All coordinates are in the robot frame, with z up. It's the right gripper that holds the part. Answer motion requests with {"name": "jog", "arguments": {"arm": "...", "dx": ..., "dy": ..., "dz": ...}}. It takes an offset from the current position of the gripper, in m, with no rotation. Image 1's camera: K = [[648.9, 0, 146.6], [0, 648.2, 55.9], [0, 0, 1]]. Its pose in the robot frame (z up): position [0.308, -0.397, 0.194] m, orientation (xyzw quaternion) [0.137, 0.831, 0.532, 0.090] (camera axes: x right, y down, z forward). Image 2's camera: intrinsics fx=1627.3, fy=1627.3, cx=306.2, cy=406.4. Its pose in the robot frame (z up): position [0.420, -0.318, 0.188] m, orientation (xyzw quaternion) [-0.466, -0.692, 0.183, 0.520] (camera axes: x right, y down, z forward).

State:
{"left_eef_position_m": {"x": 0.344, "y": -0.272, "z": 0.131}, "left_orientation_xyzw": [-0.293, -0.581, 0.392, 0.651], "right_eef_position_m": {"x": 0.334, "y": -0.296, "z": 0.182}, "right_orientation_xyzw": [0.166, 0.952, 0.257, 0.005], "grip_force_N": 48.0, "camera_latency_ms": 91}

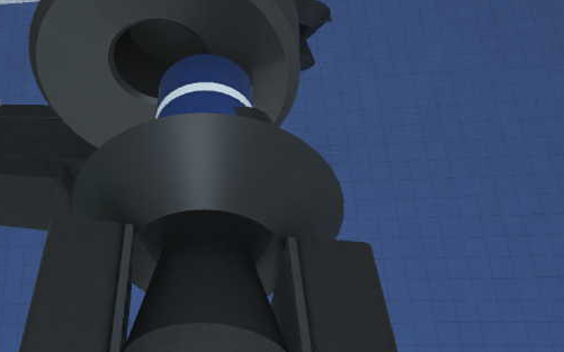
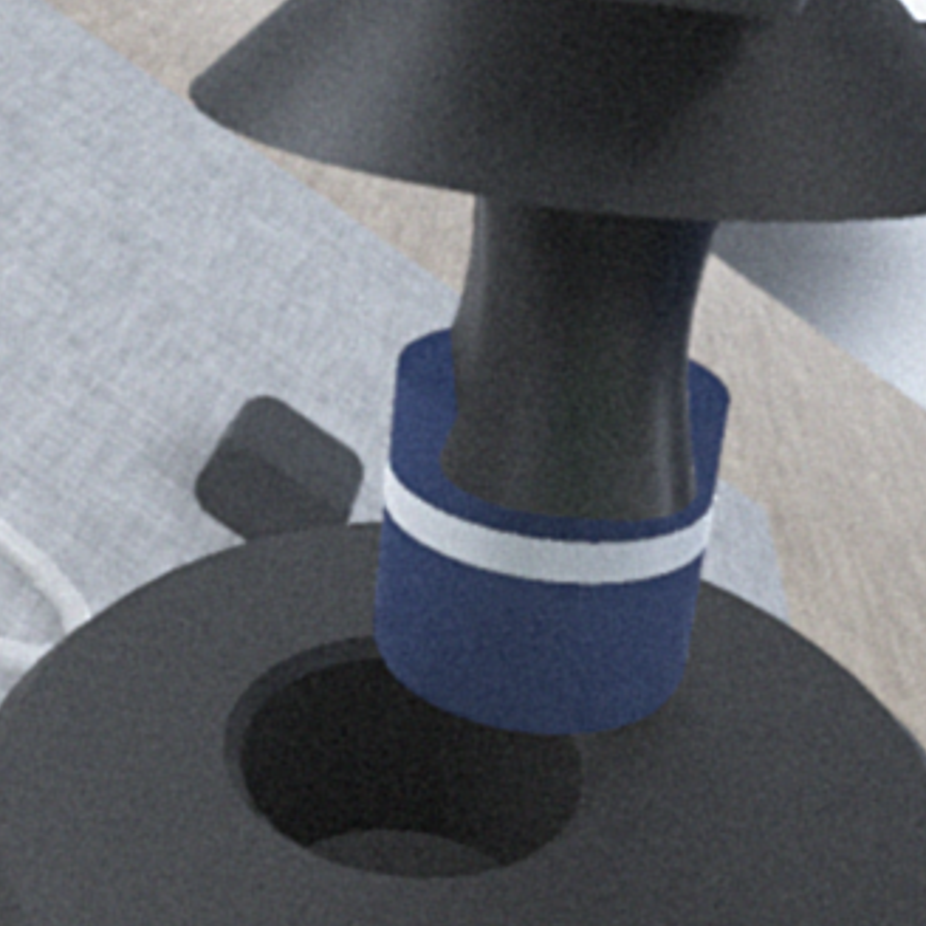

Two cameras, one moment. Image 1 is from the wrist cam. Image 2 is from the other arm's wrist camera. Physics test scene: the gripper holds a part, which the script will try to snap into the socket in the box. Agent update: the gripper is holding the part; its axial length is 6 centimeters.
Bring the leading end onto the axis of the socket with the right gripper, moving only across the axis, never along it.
{"name": "jog", "arguments": {"arm": "right", "dx": 0.008, "dy": -0.006, "dz": -0.004}}
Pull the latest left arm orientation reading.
[-0.293, -0.581, 0.392, 0.651]
